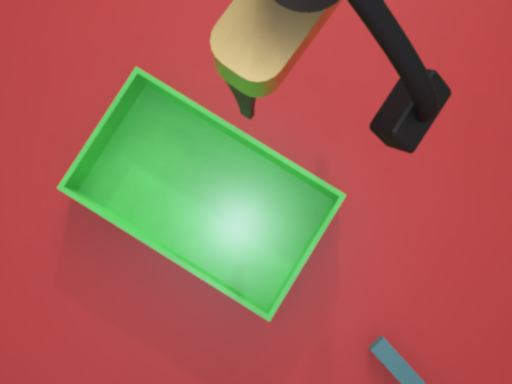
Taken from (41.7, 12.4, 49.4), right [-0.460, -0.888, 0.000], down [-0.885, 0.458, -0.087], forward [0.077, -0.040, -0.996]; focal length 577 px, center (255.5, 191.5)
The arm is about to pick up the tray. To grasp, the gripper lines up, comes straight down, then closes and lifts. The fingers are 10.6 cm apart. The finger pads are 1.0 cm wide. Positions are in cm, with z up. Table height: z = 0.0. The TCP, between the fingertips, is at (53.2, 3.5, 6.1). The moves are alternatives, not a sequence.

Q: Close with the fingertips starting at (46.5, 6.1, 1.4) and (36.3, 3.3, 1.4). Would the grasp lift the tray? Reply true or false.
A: false

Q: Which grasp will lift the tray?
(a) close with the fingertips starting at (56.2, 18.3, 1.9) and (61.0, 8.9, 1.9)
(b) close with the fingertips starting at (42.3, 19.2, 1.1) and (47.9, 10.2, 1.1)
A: (b)

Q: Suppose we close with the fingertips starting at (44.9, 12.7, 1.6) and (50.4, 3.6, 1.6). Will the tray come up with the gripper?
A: Yes

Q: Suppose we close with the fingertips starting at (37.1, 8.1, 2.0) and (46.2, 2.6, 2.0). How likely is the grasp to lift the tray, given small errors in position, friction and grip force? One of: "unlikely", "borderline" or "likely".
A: unlikely

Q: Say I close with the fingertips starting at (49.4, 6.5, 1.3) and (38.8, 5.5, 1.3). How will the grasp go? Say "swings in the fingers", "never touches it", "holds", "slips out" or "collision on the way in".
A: slips out

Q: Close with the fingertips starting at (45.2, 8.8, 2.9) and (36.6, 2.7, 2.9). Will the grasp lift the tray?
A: Yes.

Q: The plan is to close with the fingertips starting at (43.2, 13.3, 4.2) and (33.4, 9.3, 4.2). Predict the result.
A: The fingers miss it, and close on air.

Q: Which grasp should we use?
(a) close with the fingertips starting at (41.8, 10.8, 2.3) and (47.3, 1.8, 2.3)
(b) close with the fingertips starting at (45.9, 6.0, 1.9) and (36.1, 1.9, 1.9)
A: (a)

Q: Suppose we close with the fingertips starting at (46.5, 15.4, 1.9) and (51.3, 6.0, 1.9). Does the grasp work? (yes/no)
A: yes
